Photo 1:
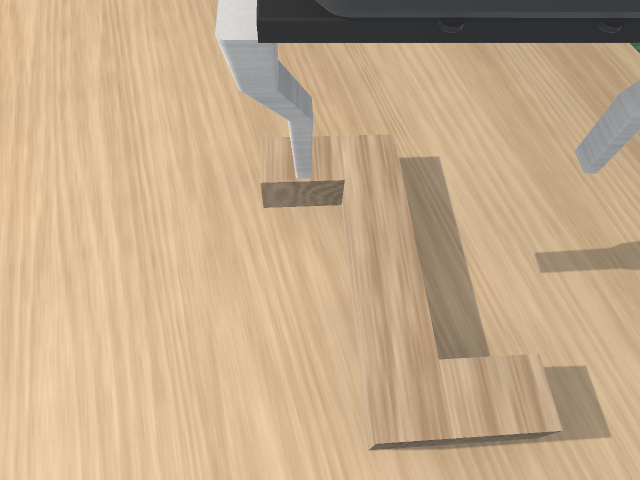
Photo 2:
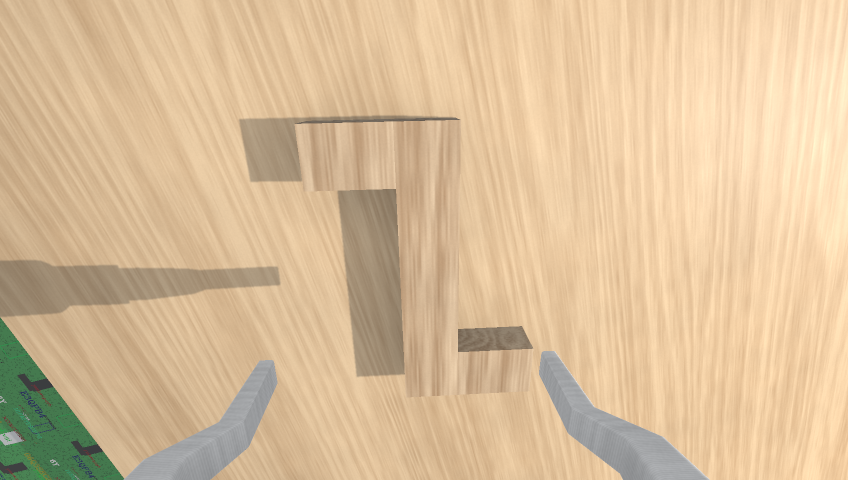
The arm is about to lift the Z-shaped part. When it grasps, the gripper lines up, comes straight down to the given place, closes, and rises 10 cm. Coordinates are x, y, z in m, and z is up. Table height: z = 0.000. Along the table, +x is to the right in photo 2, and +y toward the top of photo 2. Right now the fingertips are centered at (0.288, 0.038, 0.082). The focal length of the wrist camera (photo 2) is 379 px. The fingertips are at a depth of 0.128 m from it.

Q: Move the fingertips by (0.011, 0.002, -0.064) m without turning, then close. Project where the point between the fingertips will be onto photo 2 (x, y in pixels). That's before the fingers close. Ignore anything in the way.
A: (430, 277)

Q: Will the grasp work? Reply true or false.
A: true
